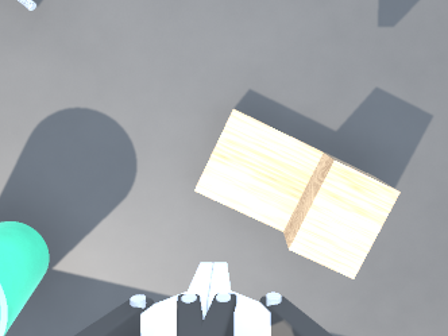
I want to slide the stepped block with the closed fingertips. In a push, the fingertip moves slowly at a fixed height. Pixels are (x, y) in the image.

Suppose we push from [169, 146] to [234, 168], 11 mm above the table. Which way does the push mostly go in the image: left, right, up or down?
right

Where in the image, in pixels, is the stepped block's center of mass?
[310, 197]

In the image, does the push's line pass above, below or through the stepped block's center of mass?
Through it

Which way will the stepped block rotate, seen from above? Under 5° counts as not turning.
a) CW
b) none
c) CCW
b
